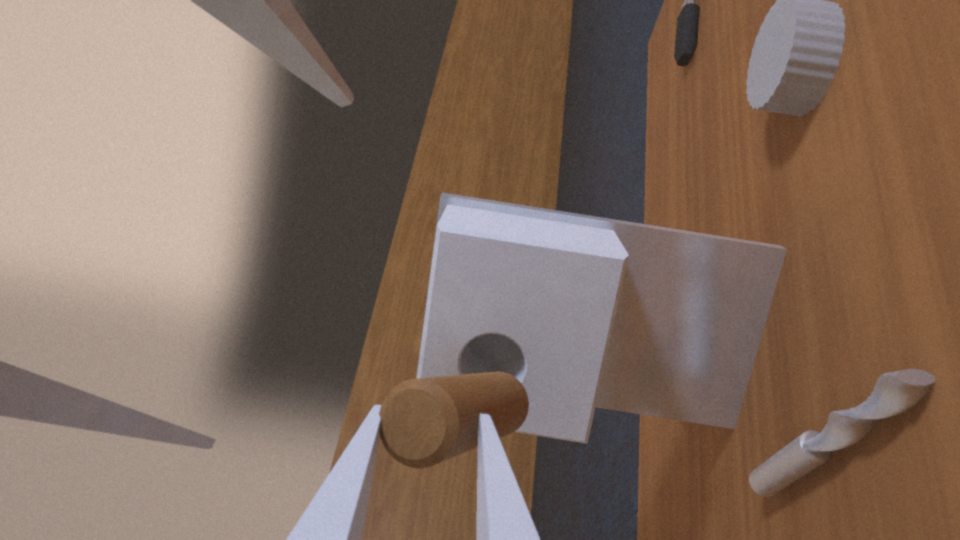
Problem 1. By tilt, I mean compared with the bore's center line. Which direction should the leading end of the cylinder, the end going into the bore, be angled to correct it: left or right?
left

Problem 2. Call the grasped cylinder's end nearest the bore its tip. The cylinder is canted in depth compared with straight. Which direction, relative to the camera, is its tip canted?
Away from the camera

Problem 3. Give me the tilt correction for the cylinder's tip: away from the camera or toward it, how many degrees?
Toward the camera, 23°

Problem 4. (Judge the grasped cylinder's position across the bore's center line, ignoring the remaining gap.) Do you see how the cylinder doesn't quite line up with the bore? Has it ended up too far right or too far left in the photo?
It's ended up too far right.

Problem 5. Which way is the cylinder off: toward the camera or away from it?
Away from the camera, 5.4 mm.

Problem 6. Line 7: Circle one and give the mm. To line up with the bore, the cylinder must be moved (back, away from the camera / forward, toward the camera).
Forward, toward the camera, 5.4 mm
